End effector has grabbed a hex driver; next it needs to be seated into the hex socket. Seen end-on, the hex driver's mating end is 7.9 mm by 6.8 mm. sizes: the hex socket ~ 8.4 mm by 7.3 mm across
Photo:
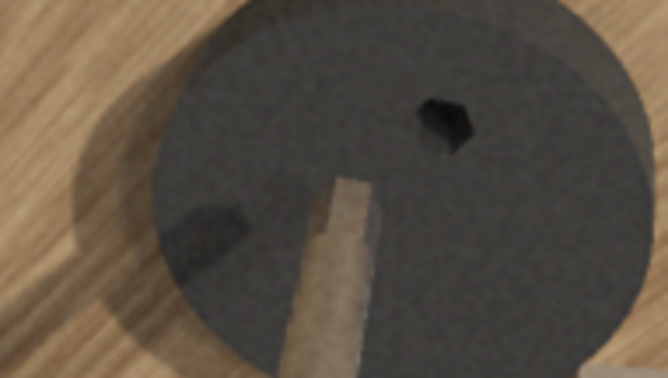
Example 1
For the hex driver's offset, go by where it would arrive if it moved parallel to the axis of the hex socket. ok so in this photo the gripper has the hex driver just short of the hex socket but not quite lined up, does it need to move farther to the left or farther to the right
farther to the right

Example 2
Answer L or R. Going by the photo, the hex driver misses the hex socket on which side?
L

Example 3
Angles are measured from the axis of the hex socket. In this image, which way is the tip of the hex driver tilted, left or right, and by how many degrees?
Left, 2 degrees

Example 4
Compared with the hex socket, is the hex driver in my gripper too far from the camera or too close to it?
It's too far from the camera.

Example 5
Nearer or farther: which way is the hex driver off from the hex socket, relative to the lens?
Farther

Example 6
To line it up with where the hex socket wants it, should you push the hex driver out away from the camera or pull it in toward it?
Pull in

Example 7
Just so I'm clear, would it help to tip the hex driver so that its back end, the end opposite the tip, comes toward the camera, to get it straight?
Yes
